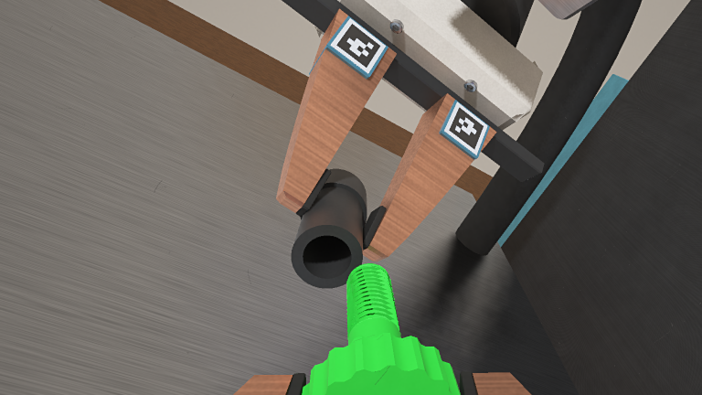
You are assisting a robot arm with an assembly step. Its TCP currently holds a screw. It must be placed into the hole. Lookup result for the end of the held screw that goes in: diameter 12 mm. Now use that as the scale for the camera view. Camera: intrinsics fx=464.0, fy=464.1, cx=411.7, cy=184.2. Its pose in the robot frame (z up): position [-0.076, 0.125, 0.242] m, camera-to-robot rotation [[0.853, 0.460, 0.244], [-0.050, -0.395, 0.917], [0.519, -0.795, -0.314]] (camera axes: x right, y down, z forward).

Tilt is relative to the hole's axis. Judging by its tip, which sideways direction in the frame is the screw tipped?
Left
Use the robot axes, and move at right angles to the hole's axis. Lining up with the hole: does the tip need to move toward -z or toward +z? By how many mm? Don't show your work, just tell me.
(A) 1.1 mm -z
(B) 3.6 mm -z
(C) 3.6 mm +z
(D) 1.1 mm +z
D
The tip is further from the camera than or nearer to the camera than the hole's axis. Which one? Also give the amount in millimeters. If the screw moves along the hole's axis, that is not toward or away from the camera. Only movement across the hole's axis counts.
Further, 6.7 mm
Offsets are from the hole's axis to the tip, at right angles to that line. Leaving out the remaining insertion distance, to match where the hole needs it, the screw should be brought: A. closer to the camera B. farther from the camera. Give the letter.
A
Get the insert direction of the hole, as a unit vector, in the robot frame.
[0.00, 0.99, -0.10]
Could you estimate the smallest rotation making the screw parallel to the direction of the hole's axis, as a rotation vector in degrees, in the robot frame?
[1, 0, -2]
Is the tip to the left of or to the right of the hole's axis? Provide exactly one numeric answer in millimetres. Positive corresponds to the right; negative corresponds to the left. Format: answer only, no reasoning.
11.4
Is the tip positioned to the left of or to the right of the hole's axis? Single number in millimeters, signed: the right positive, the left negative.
11.4
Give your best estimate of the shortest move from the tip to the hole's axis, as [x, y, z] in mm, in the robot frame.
[-13.2, 0.1, 1.1]
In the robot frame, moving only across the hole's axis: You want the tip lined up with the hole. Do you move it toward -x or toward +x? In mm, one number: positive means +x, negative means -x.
-13.2
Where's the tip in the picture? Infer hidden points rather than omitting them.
(368,281)
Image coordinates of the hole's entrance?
(327,257)
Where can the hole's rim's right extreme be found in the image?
(351,258)
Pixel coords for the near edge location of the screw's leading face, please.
(370,262)
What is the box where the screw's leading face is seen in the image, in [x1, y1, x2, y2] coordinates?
[347, 262, 389, 300]
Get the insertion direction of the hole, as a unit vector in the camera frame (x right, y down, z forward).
[-0.10, -0.31, 0.94]
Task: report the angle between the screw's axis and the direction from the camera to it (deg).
30°
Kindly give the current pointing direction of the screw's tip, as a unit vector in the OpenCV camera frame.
[-0.14, -0.31, 0.94]
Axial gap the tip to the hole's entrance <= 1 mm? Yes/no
Yes
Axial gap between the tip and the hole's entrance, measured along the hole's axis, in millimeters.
0.3 mm
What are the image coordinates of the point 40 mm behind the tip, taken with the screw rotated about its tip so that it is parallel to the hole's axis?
(371,389)
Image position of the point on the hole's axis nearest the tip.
(327,258)
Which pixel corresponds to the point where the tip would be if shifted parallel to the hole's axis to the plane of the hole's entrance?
(368,281)
